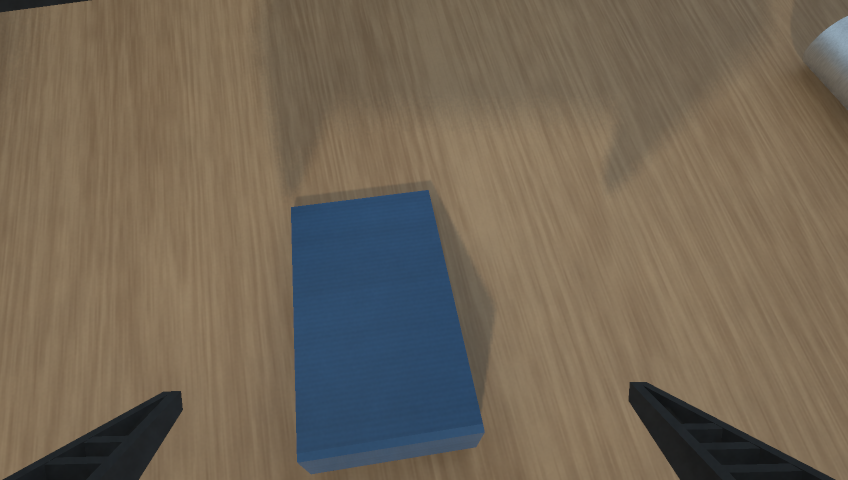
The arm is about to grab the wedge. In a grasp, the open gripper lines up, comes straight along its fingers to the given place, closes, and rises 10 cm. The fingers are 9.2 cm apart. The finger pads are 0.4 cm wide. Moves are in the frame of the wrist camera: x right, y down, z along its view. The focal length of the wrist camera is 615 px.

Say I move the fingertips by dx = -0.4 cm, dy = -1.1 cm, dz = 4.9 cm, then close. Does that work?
Yes.
